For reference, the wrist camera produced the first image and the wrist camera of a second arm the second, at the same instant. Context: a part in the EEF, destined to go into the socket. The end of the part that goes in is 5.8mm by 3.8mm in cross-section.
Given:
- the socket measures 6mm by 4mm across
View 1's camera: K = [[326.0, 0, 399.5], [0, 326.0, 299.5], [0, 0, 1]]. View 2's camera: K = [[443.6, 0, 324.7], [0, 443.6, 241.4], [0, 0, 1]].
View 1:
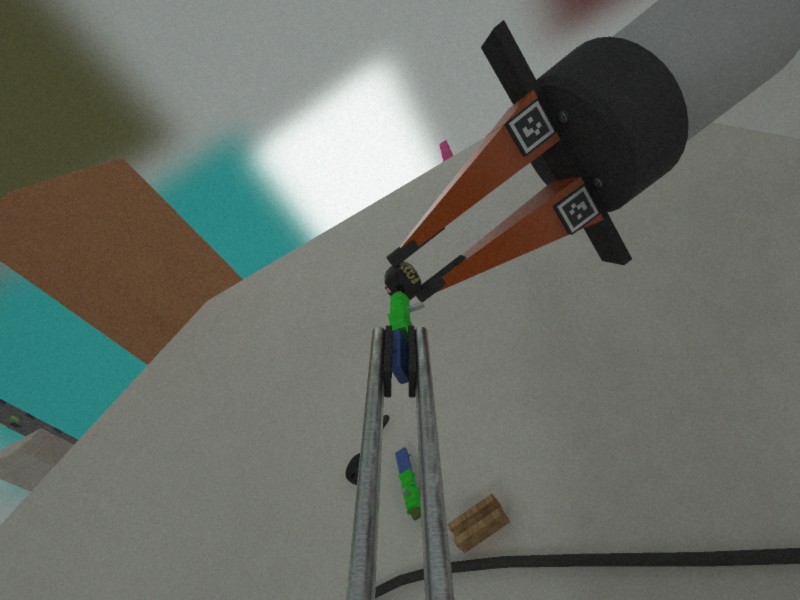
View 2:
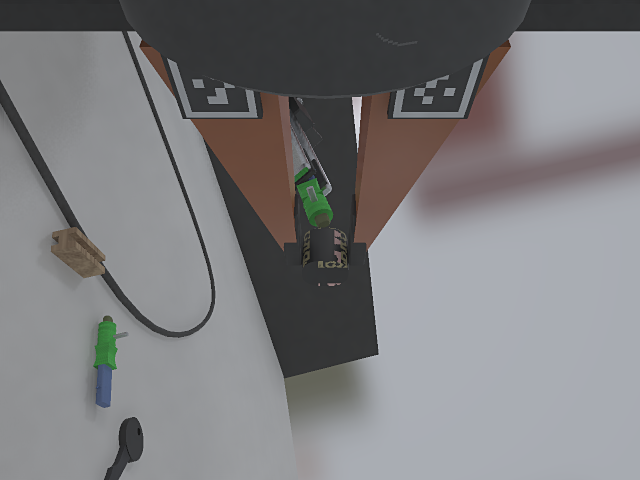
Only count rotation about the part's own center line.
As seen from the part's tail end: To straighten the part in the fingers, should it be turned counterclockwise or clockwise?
clockwise
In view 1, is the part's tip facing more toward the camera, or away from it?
away
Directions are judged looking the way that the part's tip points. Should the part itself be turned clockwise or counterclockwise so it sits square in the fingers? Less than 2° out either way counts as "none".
clockwise
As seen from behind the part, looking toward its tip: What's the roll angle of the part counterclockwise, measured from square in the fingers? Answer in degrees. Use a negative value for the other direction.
+23
